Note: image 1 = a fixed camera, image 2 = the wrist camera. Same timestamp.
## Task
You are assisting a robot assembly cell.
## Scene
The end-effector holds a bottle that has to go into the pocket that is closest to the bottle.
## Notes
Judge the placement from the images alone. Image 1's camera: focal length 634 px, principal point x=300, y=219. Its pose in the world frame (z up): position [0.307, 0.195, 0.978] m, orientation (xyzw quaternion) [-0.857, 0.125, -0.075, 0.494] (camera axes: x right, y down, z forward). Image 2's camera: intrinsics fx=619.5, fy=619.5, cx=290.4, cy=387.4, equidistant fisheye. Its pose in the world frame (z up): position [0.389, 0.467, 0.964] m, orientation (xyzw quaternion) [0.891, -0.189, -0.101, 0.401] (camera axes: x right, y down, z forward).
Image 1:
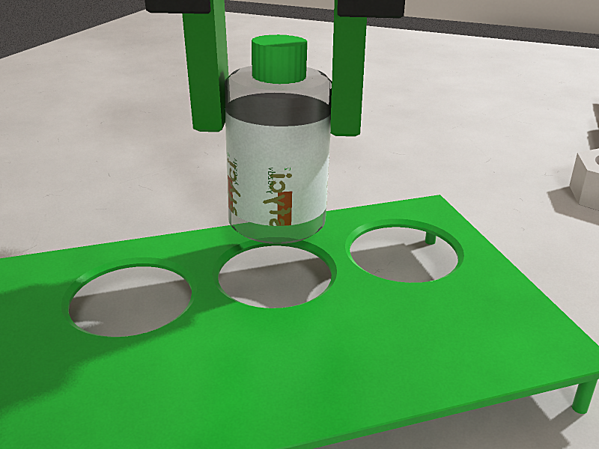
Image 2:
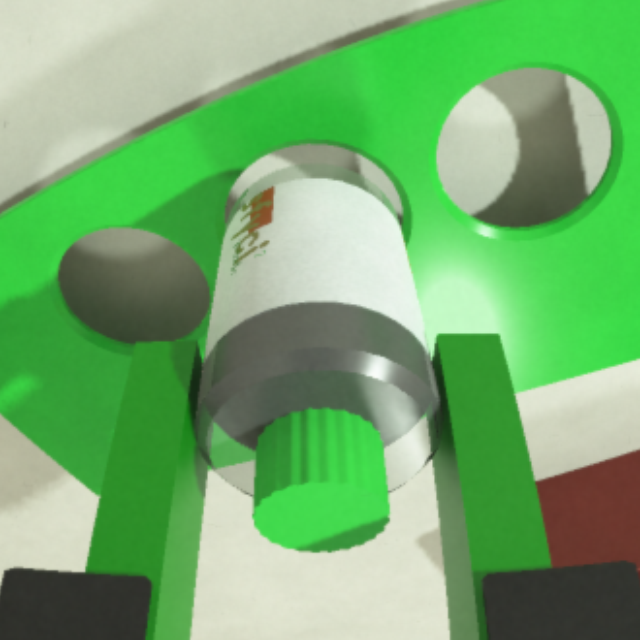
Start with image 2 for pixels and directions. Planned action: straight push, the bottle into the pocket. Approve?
Not yet. Swing the bottle's tail end 2 degrees further from the camera, pivoting on its leading end. Move the bottle 8.4 mm further from the camera. Then guide it straight in.
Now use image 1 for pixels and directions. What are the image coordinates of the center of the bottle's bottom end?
x=277, y=222
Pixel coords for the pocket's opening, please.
x=274, y=269
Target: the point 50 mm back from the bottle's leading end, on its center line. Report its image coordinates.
x=278, y=94
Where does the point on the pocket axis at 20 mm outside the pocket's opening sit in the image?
x=274, y=224
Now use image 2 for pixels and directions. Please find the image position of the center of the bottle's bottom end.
x=312, y=237
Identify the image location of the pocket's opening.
x=313, y=227
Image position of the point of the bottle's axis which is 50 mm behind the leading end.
x=318, y=416
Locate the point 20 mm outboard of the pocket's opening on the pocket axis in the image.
x=313, y=278
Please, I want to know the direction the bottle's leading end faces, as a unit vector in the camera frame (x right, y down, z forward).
[0.01, -0.73, 0.69]
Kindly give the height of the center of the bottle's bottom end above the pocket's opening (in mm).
16.2 mm
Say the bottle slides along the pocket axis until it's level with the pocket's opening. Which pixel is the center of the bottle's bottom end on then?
x=312, y=197
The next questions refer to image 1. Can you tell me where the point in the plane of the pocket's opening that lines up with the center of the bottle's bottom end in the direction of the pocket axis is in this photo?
x=277, y=257
